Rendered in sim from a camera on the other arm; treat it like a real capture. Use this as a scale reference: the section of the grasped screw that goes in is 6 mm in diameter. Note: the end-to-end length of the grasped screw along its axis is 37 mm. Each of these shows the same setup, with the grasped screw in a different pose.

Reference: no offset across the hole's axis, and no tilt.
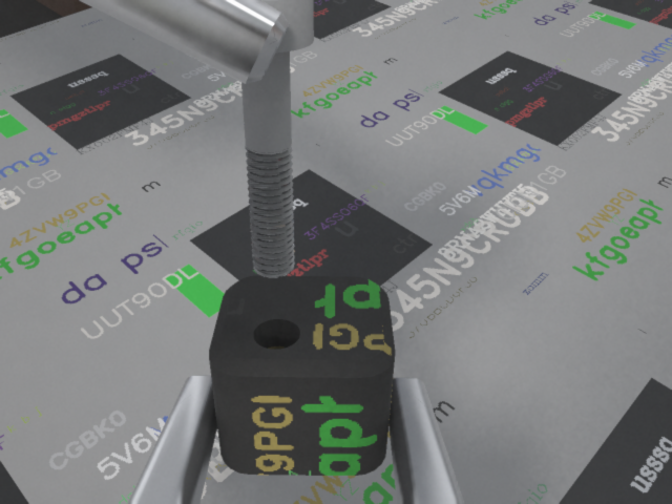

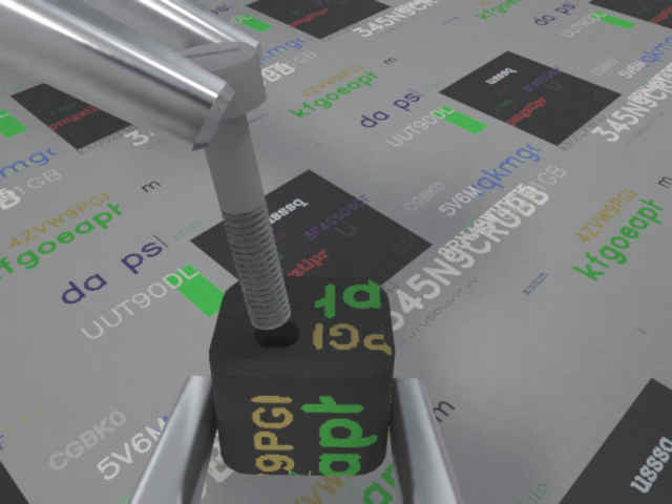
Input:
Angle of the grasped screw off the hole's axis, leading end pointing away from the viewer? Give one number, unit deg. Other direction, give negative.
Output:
-2

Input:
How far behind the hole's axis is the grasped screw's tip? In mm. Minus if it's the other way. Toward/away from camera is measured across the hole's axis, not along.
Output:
-3.5

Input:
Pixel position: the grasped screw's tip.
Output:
(271, 317)
